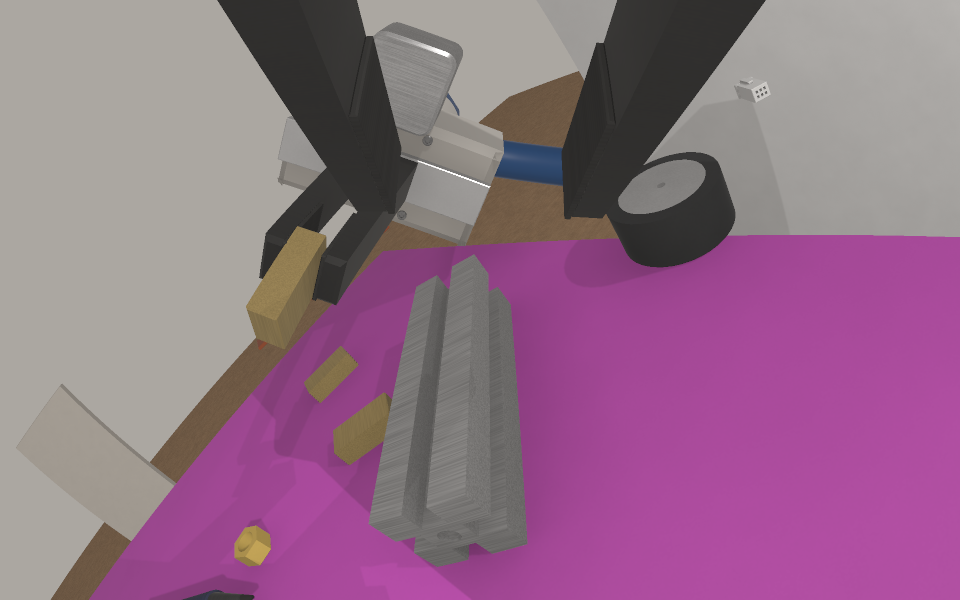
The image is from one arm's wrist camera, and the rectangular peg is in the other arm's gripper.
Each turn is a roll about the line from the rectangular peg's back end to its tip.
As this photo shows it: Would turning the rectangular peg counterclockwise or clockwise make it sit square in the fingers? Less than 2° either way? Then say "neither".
Clockwise
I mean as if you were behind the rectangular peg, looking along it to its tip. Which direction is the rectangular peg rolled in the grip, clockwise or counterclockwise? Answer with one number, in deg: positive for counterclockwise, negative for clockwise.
-6.0
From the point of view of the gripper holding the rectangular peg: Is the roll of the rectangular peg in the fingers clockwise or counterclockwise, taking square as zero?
Clockwise
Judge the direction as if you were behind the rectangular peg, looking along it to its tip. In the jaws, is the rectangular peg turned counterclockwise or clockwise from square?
Clockwise
